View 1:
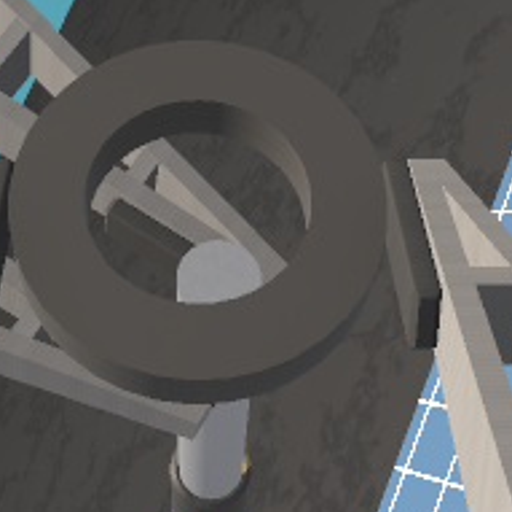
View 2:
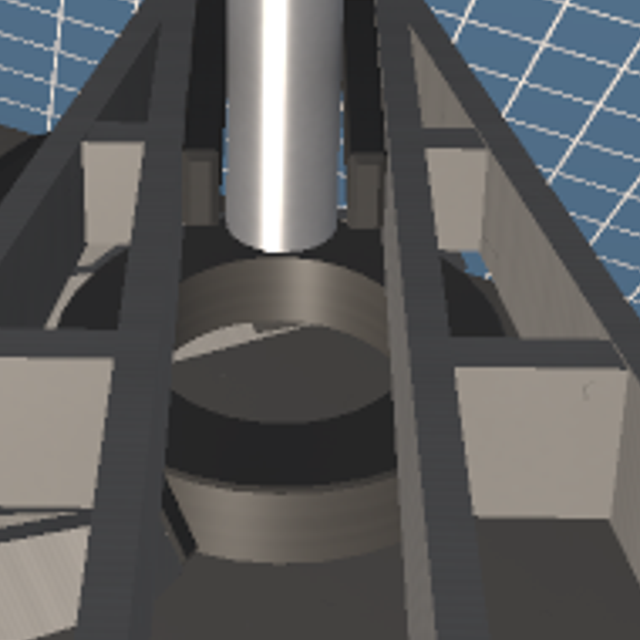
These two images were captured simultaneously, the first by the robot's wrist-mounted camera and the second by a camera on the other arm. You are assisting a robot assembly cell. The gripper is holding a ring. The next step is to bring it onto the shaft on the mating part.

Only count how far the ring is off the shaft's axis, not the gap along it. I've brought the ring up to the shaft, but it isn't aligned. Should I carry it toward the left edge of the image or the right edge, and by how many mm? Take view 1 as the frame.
The right edge, 2.1 mm

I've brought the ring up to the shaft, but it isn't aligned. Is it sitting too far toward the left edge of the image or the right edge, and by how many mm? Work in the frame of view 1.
The left edge, 2.1 mm

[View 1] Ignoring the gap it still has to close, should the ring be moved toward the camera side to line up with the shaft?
Yes

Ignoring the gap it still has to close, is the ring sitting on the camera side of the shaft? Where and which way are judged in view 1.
No
